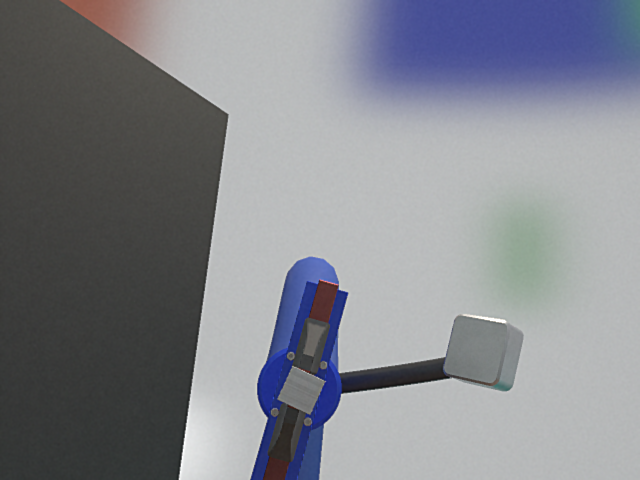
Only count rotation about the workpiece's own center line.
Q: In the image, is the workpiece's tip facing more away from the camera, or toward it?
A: Toward

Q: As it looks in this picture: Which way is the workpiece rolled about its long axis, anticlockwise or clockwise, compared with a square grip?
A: Clockwise

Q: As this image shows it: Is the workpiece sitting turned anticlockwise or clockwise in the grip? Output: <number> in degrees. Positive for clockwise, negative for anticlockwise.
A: +9

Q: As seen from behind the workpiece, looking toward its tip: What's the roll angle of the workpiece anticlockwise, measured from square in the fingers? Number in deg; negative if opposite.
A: +9

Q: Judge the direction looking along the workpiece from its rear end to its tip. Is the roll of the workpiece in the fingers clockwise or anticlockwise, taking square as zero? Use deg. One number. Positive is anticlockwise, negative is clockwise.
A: +9
